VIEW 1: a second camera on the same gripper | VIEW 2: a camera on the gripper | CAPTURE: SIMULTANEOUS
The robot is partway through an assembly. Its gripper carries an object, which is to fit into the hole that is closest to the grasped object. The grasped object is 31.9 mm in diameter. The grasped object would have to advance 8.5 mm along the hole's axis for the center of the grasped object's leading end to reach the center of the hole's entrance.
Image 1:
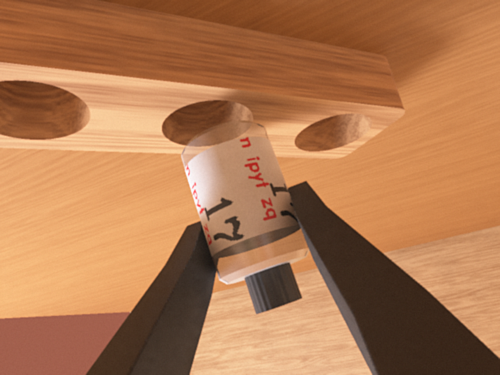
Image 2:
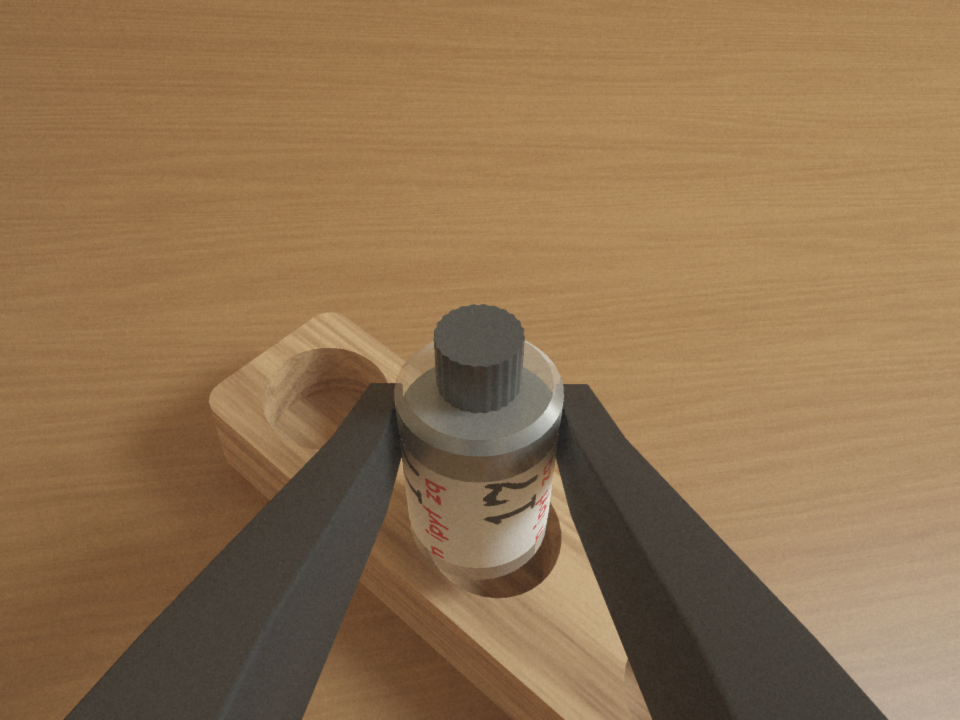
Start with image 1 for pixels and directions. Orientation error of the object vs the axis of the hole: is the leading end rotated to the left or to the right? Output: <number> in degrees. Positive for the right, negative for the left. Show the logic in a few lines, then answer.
Leading end at (222, 140)
50 mm back along its center line: (268, 273)
If it were straight, that would be at (246, 278)
The difference has a component of 22.9 px to the right
At about 3.06 px/mm, that's 22.9 / 3.06 = 7.5 mm
Its tail end leans asin(7.5 / 50) = 9° that way, so its leading end points to the left
Answer: -9
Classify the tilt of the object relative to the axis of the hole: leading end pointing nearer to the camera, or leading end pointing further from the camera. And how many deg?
4 degrees nearer
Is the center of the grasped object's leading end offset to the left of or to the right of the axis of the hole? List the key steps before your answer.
Leading end at (222, 140), hole at (208, 125)
Gap along the axis ≈ 8.5 mm
Pushed straight in, it lands at (219, 119)
Its miss has a component of 11.8 px to the right
Scale that way ≈ 2.69 px/mm
Offset = 11.8 / 2.69 = 4.4 mm
Answer: Right
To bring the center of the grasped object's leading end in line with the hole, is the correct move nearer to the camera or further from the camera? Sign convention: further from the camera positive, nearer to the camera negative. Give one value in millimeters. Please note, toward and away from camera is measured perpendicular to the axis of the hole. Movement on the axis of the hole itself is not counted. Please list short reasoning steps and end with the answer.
Image 1: leading end at (222, 140), hole at (208, 125)
Image 2: leading end at (478, 520), hole at (493, 529)
Let g be the gap along the axis, d the offset away from image 1's camera, and s the offset to the right in image 1
s ≈ 4.4 mm
In image 1 it looks 5.9 mm out along the axis: 0.88 g + 0.48 d - 0.01 s = 5.9
In image 2 it looks 0.6 mm out along the axis: 0.45 g + 0.89 d - 0.08 s = 0.6
Solving: g = 8.5 mm, d = -3.2 mm
Answer: +3.2
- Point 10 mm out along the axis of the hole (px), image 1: (212, 149)
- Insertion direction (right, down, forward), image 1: [-0.17, -0.93, 0.33]
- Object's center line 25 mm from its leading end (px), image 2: (478, 457)
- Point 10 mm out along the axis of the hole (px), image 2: (499, 511)
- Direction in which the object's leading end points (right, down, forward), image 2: [0.00, 0.70, 0.71]
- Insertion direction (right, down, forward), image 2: [-0.13, 0.62, 0.77]
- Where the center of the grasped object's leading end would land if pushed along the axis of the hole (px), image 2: (473, 535)
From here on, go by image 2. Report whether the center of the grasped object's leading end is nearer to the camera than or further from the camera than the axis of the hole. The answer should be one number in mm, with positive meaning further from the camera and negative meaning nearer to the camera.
-3.5
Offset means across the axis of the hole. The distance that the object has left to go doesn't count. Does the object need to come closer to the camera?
No.
